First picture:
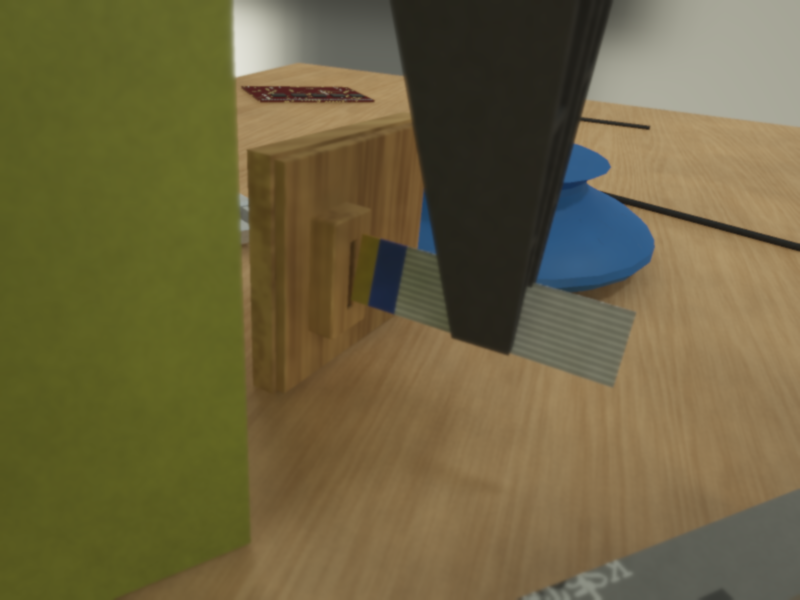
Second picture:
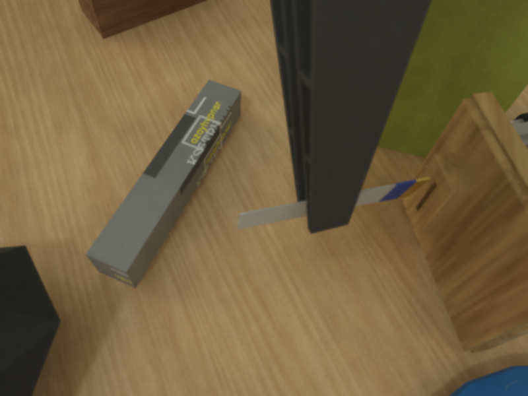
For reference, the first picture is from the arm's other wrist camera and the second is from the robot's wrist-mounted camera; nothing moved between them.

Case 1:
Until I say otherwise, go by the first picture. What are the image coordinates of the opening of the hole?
(351, 275)
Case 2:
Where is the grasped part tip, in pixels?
(357, 267)
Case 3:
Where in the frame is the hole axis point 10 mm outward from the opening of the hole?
(393, 289)
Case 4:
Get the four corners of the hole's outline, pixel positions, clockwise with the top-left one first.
(351, 243), (355, 240), (352, 305), (347, 308)
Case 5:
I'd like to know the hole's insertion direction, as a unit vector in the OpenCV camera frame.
[-0.86, -0.29, 0.42]
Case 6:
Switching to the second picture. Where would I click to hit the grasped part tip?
(418, 187)
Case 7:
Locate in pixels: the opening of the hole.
(424, 197)
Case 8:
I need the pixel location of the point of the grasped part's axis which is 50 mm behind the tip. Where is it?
(249, 219)
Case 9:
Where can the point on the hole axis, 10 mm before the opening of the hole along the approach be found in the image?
(392, 201)
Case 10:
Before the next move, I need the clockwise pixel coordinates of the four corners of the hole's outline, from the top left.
(433, 180), (436, 185), (416, 211), (414, 207)
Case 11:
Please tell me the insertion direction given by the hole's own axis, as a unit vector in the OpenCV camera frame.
[0.98, -0.13, 0.14]
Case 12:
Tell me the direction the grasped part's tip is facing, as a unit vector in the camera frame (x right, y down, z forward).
[0.97, -0.18, 0.16]
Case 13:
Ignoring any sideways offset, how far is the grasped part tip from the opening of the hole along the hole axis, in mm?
2.5 mm
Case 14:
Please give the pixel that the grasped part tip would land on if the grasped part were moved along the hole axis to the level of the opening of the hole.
(426, 185)
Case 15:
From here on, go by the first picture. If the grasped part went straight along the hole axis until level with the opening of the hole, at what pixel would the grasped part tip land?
(347, 264)
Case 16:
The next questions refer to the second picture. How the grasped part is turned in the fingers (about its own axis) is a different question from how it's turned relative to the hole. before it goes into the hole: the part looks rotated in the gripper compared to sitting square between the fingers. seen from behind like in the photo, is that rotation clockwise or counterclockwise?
clockwise
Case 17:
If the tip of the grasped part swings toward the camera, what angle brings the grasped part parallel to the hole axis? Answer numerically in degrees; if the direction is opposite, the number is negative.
1
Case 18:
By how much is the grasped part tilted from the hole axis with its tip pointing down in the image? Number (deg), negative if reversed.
-3
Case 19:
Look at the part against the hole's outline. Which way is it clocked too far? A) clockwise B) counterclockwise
A
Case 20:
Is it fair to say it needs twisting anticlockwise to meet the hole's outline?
Yes
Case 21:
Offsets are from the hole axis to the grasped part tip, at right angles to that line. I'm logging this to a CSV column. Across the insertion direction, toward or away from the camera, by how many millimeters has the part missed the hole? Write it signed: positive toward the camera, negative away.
1.9
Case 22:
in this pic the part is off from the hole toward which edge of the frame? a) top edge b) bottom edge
a
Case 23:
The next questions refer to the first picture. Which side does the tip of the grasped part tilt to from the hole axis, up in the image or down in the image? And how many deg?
Down, 1 deg
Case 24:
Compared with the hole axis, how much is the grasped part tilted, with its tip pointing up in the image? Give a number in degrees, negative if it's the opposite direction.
-1
